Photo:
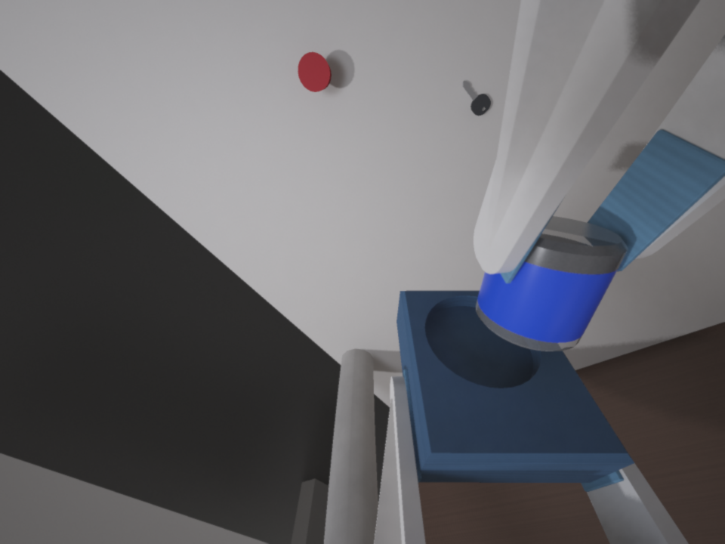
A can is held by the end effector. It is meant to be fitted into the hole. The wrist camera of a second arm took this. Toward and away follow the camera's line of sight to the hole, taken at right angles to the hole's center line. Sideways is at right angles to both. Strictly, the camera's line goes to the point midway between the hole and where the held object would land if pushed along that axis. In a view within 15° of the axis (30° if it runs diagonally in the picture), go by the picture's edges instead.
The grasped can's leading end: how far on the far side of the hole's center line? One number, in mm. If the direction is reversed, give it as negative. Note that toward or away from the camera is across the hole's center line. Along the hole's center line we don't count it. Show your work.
Leading end at (522, 322), hole at (480, 334)
Gap along the axis ≈ 6.8 mm
Pushed straight in, it lands at (515, 333)
Its miss has a component of 17.7 px to the far side
Scale that way ≈ 1.9 px/mm
Offset = 17.7 / 1.9 = 9.3 mm
Answer: 9.3
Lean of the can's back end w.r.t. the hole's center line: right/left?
left
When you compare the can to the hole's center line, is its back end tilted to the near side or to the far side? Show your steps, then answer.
Leading end at (522, 322)
30 mm back along its center line: (551, 246)
If it were straight, that would be at (561, 257)
The difference has a component of 9.9 px to the far side
At about 1.68 px/mm, that's 9.9 / 1.68 = 5.9 mm
Its back end leans asin(5.9 / 30) = 11° that way, so its leading end points to the near side
Answer: far side
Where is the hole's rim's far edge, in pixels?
(498, 303)
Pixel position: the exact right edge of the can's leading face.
(570, 340)
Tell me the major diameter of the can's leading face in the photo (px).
95 px
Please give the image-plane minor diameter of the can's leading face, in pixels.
42 px
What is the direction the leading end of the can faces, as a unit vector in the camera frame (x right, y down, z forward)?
[-0.03, 0.88, 0.47]
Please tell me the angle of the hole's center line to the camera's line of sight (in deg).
42 deg
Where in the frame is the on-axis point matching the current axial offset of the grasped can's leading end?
(485, 323)
